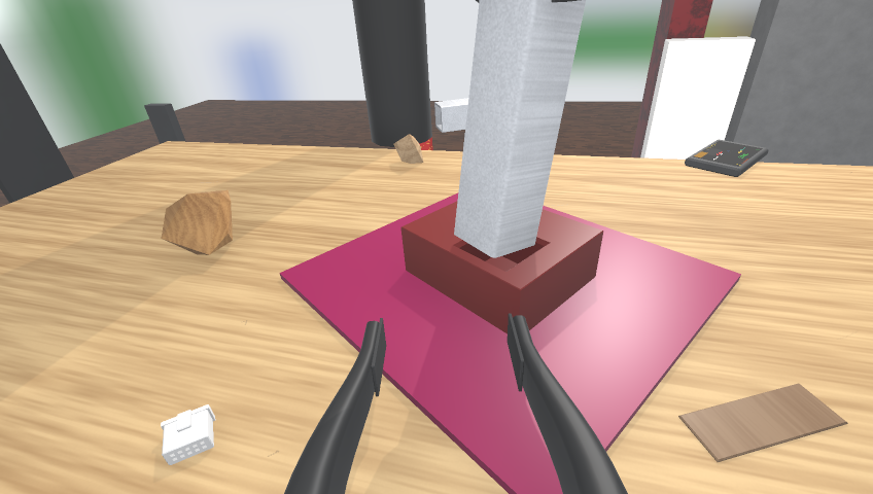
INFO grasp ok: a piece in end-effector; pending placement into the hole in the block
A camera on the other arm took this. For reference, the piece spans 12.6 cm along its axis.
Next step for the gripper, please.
Swing the piece's upper end 7 degrees to the left and 6 degrees nearer to the camera, pivoting on its leading end. Roll it 5 degrees anticlockwise, as seen from its upper end. Shift the piece 3.7 mm to the right. Then guide it straight in.
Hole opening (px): (501, 243)
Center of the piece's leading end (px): (494, 238)
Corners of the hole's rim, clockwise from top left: (458, 244), (497, 223), (544, 242), (505, 268)
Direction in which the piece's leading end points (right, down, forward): [-0.08, 0.89, 0.45]
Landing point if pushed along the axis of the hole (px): (494, 243)
